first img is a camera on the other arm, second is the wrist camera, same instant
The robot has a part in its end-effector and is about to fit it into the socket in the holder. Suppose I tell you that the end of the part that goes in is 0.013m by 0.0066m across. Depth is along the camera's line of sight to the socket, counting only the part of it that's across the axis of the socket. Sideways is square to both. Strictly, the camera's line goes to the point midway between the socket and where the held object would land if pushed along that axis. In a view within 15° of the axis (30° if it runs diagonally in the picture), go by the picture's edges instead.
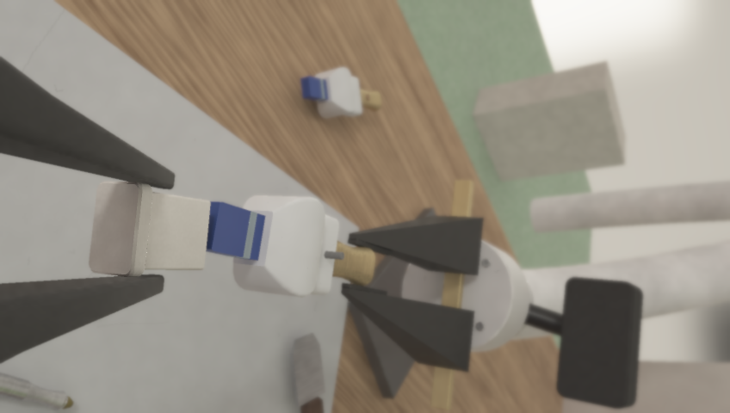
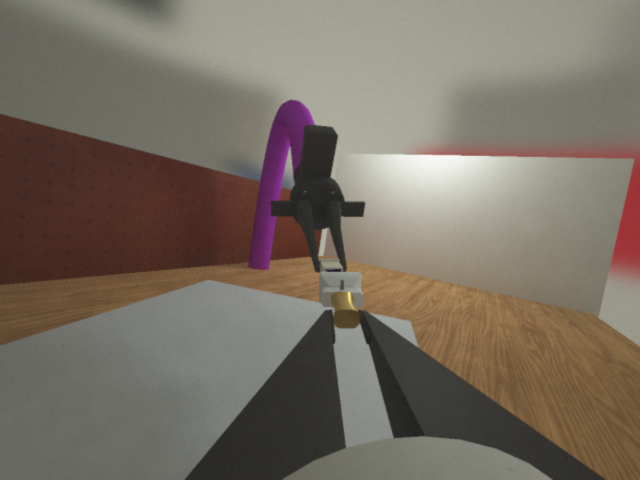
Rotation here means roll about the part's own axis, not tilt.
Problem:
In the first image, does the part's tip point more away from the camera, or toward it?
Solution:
Toward
